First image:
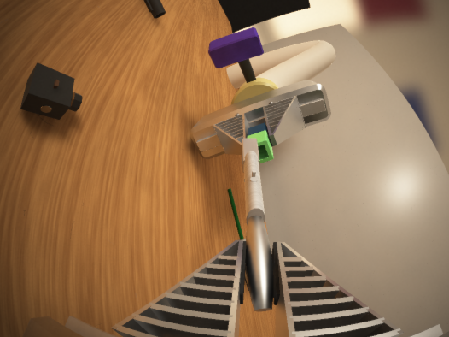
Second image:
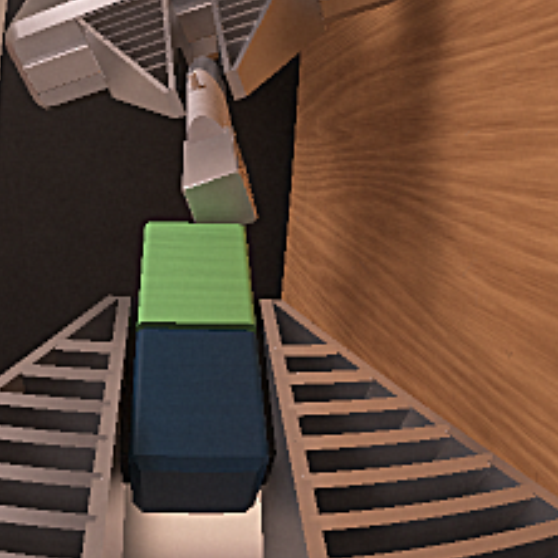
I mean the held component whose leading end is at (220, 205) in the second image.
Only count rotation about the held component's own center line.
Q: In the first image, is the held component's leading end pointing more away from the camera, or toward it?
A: away
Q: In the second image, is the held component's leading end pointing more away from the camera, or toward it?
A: toward
